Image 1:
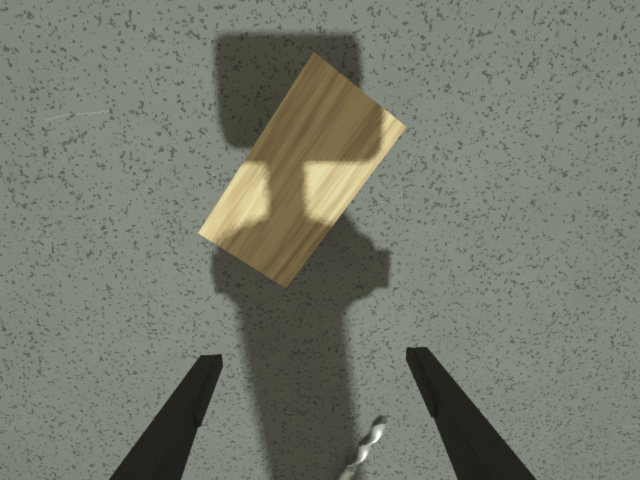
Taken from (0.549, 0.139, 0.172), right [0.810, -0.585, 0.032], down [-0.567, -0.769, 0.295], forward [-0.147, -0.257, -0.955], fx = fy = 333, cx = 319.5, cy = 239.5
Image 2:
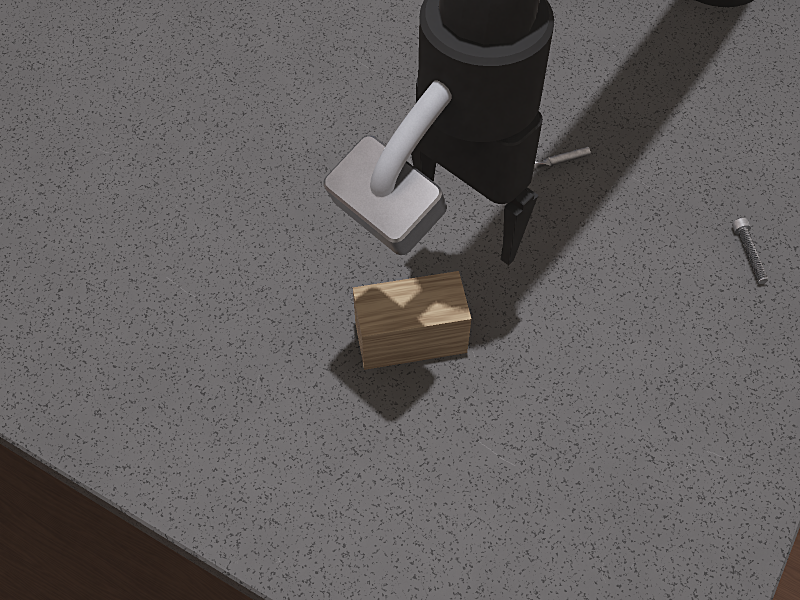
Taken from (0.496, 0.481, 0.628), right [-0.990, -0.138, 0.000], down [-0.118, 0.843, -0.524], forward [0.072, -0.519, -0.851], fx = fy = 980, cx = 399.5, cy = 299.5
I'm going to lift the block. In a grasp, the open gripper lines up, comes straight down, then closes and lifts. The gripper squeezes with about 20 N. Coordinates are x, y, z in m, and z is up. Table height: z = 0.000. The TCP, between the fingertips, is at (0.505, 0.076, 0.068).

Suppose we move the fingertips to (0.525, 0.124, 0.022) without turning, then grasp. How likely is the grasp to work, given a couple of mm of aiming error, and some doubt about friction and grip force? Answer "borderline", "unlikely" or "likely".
likely
